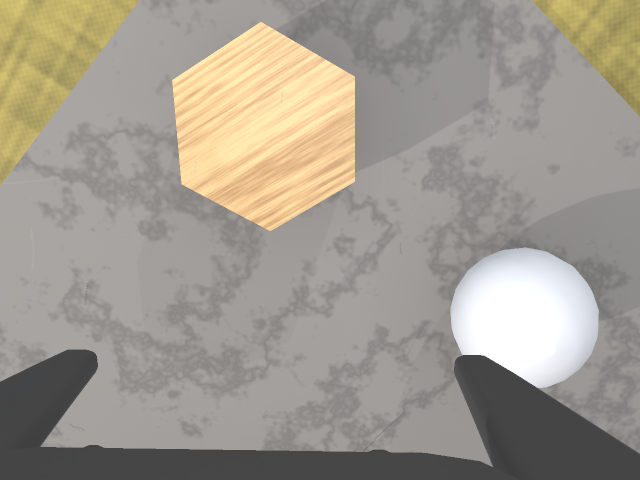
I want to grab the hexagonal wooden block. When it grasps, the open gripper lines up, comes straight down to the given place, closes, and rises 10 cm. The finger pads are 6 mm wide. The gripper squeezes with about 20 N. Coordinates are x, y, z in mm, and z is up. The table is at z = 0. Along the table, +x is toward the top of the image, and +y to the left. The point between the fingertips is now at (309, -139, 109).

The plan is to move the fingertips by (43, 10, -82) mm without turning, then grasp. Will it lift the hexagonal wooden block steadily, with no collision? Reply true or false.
true

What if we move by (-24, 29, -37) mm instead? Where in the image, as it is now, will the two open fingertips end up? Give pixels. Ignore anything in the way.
(58, 372) and (321, 376)

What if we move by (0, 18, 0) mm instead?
(16, 360) and (372, 365)
